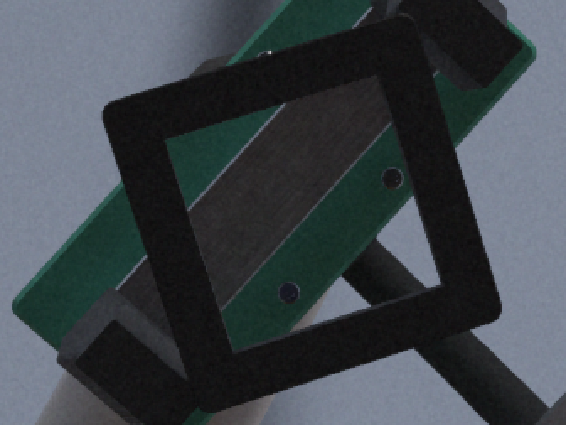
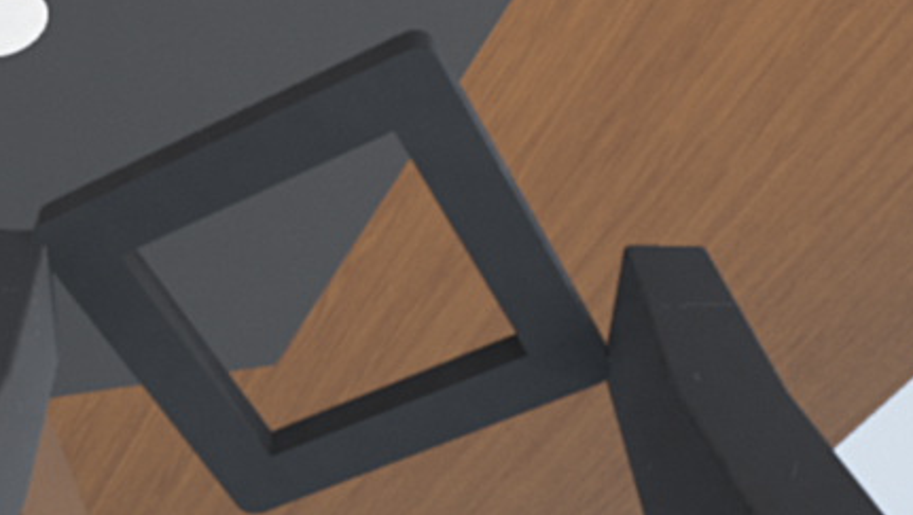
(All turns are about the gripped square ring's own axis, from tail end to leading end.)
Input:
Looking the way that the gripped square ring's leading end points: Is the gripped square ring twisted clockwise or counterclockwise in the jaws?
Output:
counterclockwise
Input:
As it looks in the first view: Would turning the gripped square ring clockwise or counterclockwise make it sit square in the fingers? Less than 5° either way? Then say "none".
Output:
counterclockwise
